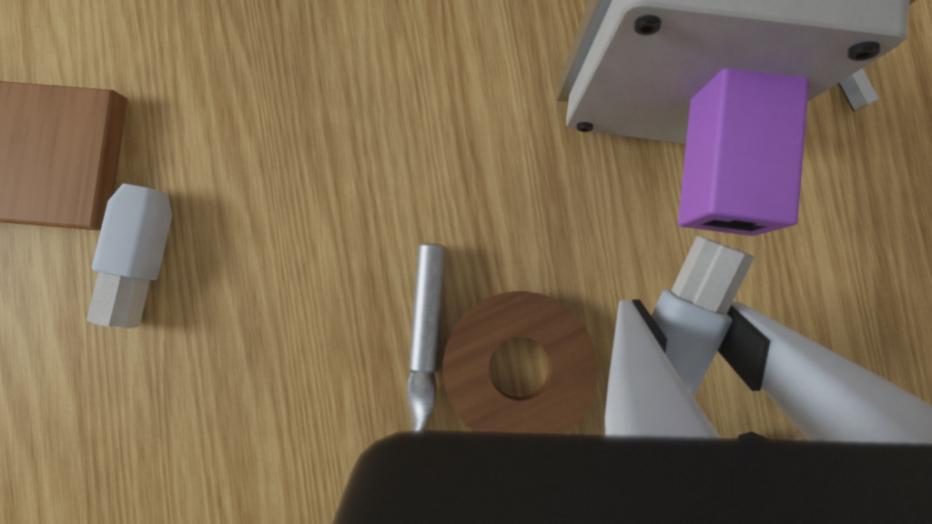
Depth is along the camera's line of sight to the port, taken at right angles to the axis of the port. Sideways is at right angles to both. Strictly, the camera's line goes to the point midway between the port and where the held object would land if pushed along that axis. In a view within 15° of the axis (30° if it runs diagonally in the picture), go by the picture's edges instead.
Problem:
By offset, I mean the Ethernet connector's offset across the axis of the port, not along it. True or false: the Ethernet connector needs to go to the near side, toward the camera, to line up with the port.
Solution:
True
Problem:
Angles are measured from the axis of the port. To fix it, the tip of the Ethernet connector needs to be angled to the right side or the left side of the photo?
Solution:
It needs to be angled to the left side.
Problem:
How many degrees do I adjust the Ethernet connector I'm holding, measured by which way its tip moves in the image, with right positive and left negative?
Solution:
-19°
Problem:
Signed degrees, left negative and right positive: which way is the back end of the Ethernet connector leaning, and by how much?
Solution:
-19°
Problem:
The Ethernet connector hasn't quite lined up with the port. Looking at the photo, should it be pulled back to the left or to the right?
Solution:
It should be pulled back to the right.
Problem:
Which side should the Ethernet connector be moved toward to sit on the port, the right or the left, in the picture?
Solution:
right
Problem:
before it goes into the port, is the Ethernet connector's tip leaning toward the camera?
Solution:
yes
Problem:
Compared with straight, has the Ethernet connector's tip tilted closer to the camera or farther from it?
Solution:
Closer to the camera.
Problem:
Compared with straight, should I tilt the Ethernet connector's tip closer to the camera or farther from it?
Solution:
Farther from the camera.
